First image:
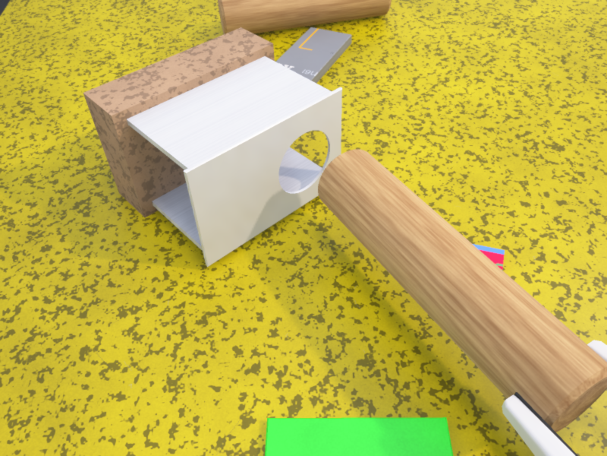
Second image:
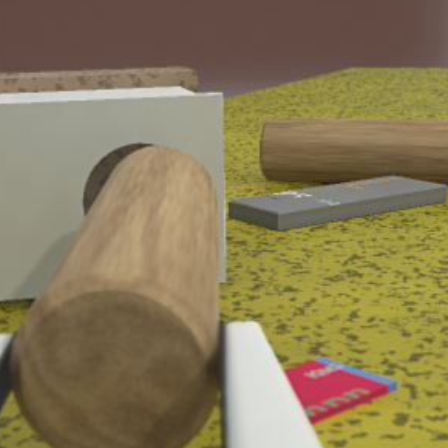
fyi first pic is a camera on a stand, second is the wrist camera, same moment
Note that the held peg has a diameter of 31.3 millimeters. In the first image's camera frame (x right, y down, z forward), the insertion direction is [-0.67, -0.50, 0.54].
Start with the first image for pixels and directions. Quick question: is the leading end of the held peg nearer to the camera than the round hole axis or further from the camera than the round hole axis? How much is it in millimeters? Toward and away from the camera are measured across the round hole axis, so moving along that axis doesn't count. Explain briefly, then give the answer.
The first image: tip at (343, 176), round hole at (305, 162)
The second image: tip at (161, 201), round hole at (141, 201)
Let g be the gap along the axis, d the offset away from the first image's camera, and s the offset downward in the first image
s ≈ -4.6 mm
In the first image it looks 18.7 mm out along the axis: 0.81 g + 0.59 d + 0.01 s = 18.7
In the second image it looks 3.3 mm out along the axis: 0.22 g + 0.97 d + 0.12 s = 3.3
Solving: g = 24.3 mm, d = -1.5 mm
Final answer: 1.5 mm nearer
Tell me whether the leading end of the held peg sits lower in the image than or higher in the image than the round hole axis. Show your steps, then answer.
Tip at (343, 176), round hole at (305, 162)
Gap along the axis ≈ 24.5 mm
Pushed straight in, it lands at (308, 153)
Its miss has a component of 9.4 px toward the top of the picture
Scale that way ≈ 2.02 px/mm
Offset = 9.4 / 2.02 = 4.7 mm
Final answer: higher
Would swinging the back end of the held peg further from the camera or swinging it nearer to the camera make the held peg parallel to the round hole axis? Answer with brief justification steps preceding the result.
If it were straight, the held peg would be seen about 58° from end-on
It's seen about 50° from end-on
Its back end leans 58 - 50 = 8° nearer to the camera, so its tip points further from the camera
Final answer: further
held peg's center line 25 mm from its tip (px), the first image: (374, 206)
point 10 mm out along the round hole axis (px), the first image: (318, 171)
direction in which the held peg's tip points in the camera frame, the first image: [-0.51, -0.59, 0.62]
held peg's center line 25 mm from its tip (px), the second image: (156, 220)
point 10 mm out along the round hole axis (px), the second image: (145, 208)
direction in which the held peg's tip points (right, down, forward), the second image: [0.00, -0.32, 0.95]
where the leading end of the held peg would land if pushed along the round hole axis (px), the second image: (148, 186)
